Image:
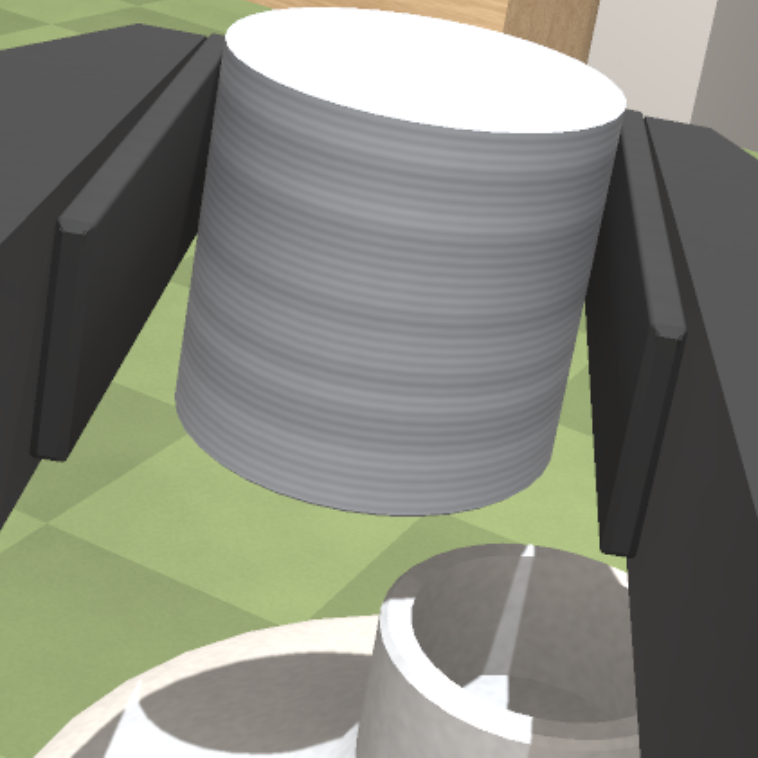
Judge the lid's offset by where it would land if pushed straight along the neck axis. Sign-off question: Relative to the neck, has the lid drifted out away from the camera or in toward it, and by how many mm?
Out away from the camera, 11.1 mm
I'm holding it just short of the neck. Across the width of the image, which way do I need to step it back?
To the right.
